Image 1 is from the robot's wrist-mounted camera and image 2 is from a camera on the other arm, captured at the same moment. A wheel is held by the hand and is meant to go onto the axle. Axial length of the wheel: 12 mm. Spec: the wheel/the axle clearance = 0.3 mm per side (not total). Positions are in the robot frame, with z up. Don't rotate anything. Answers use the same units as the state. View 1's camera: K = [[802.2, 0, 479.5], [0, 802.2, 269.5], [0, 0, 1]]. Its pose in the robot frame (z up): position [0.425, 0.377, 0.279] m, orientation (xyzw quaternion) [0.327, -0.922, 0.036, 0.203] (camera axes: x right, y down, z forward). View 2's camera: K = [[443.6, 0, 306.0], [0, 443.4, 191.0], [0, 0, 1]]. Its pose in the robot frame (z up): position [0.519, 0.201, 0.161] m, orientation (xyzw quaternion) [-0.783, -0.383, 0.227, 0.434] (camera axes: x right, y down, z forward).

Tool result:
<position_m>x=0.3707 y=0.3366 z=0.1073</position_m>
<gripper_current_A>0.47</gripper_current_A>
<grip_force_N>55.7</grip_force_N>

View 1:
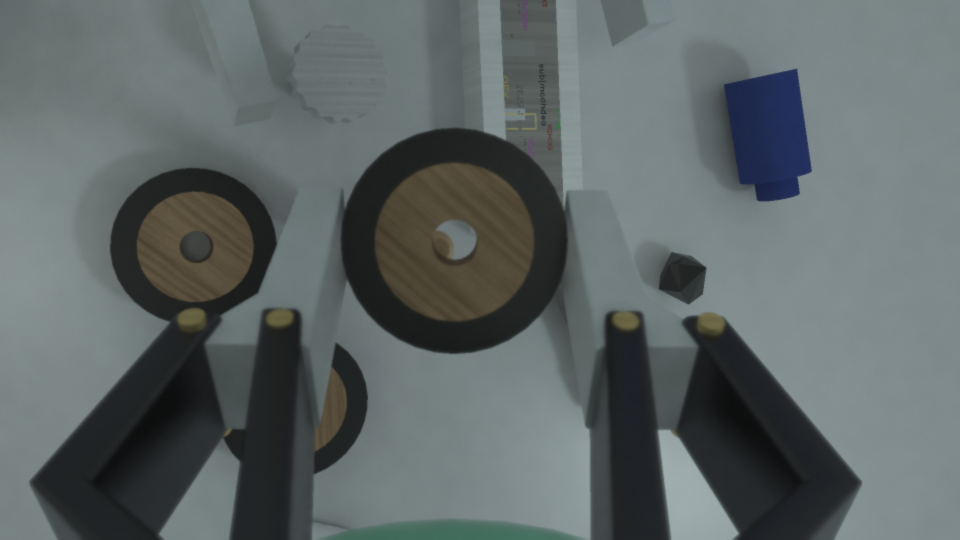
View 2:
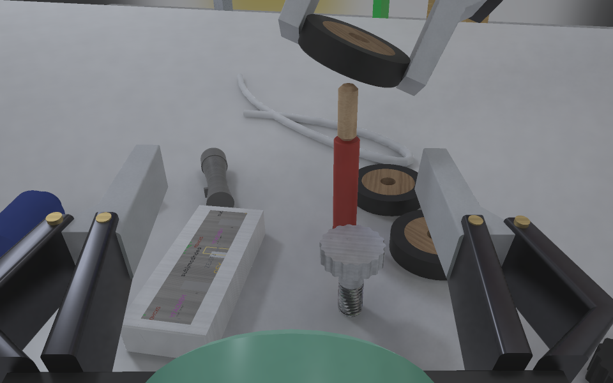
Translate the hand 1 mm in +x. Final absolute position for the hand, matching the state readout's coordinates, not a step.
x=0.3717 y=0.3366 z=0.1073
